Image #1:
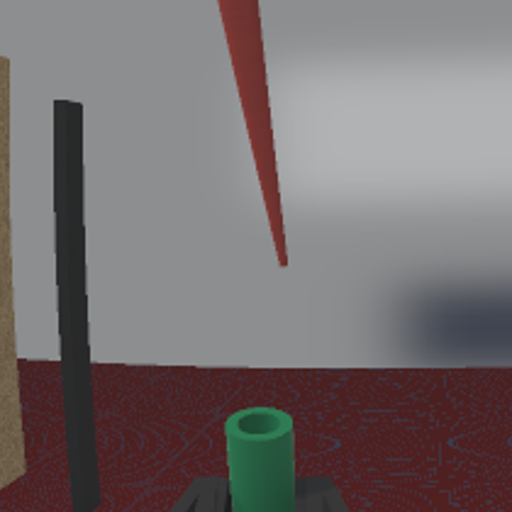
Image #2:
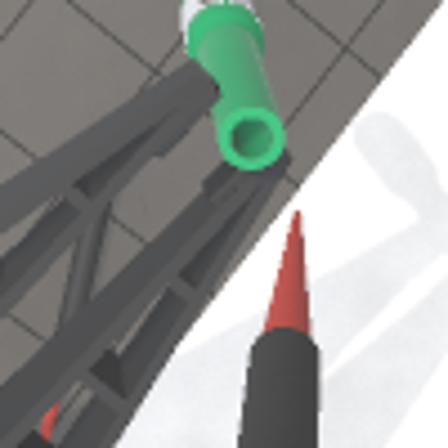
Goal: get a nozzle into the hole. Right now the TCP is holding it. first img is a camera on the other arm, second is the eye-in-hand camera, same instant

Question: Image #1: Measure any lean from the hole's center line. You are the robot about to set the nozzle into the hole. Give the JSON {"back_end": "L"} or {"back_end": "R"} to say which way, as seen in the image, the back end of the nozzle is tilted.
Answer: {"back_end": "L"}
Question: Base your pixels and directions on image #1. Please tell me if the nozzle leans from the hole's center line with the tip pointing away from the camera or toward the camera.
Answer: Away
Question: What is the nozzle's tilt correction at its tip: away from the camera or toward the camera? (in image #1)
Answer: The tip needs 4° toward the camera.
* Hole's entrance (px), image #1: [258, 423]
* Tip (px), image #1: [283, 265]
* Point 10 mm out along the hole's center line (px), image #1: [255, 366]
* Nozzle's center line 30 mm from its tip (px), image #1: [248, 65]
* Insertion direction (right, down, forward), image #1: [0.01, 0.97, 0.23]
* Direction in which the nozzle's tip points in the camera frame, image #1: [0.14, 0.94, 0.31]
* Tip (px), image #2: [297, 214]
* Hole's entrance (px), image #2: [251, 138]
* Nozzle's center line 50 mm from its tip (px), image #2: [284, 364]
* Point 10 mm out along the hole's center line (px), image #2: [257, 160]
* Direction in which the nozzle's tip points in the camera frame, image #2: [-0.03, -0.18, 0.98]
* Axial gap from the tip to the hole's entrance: 26.0 mm
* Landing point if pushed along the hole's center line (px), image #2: [277, 153]
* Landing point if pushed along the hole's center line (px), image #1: [289, 419]
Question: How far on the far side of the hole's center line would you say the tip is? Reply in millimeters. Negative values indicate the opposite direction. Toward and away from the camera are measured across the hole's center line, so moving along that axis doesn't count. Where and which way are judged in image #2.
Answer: 3.7
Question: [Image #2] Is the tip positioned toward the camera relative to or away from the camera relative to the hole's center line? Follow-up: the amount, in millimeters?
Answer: Away, 3.7 mm
